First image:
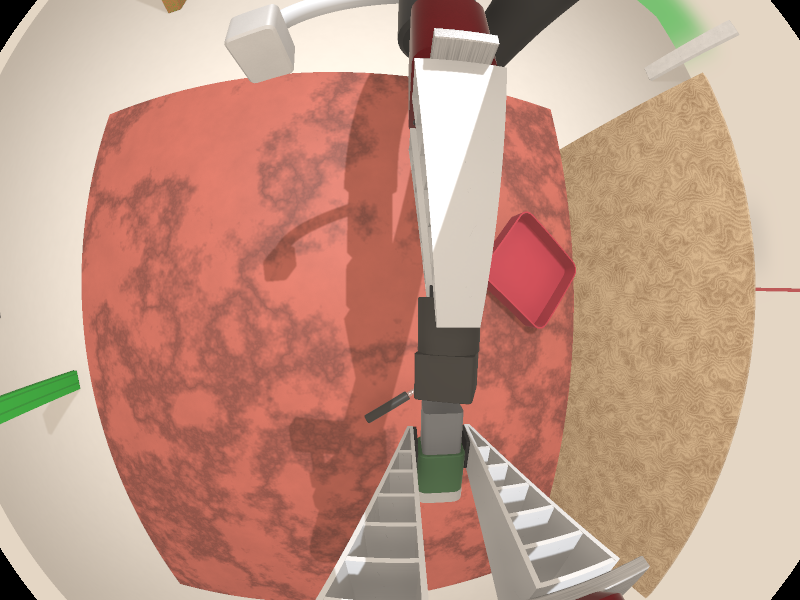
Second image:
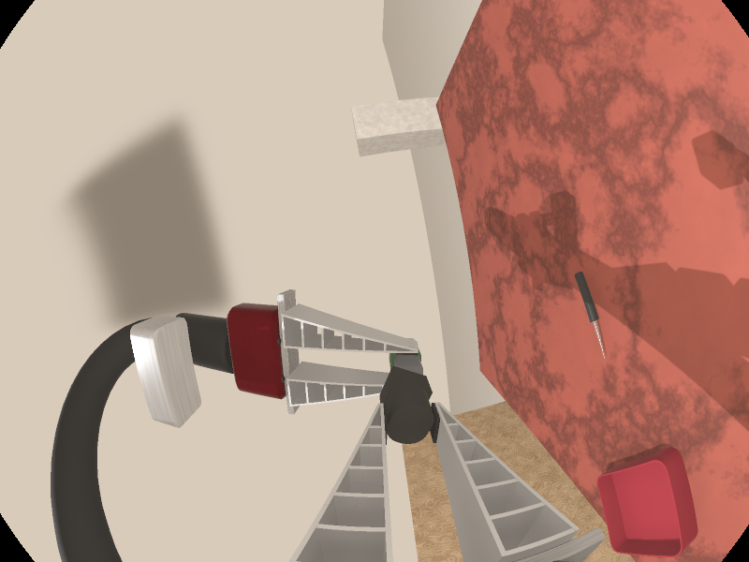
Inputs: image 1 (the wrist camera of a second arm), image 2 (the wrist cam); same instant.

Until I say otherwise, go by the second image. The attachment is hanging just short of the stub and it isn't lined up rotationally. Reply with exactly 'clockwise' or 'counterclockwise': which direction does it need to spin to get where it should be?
counterclockwise

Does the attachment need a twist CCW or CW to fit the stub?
It needs a 19° twist CCW.

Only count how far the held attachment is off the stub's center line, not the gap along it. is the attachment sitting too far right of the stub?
no

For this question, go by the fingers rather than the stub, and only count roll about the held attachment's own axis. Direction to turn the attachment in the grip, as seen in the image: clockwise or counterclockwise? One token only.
counterclockwise
